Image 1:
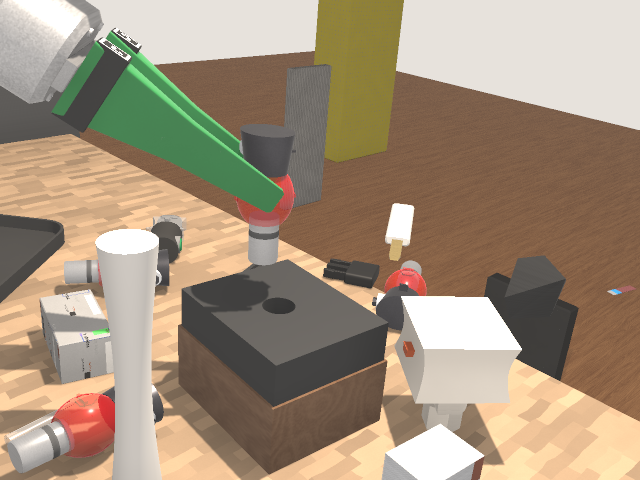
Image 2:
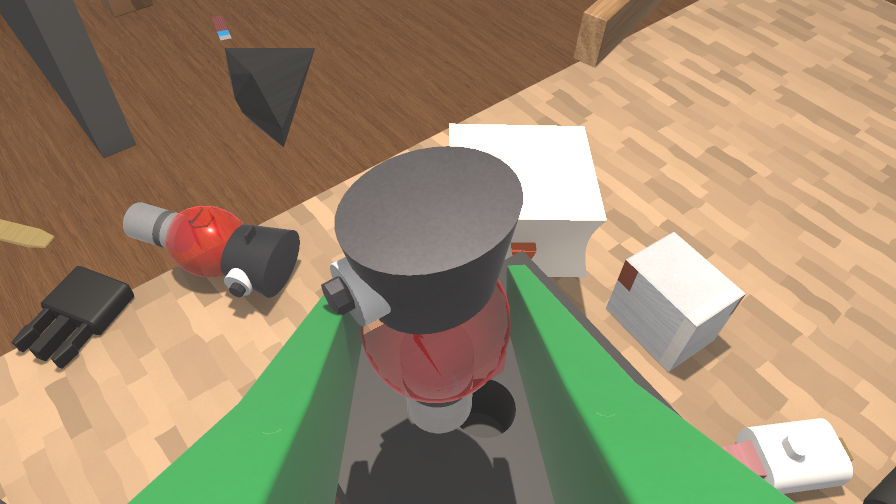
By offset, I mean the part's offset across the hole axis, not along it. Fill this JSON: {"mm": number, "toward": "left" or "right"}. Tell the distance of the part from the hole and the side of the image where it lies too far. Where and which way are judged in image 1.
{"mm": 11, "toward": "left"}
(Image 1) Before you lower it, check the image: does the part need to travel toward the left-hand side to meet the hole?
No
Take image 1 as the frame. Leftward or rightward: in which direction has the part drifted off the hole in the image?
Leftward
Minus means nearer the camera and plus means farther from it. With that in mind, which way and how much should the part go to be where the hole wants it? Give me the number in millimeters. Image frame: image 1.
-14 mm
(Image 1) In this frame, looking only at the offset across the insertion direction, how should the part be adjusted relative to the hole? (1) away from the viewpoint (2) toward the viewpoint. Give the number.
2
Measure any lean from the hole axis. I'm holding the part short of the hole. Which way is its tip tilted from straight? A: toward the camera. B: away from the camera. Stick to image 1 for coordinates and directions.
A
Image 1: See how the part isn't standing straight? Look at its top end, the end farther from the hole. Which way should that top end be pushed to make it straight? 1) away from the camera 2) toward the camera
2
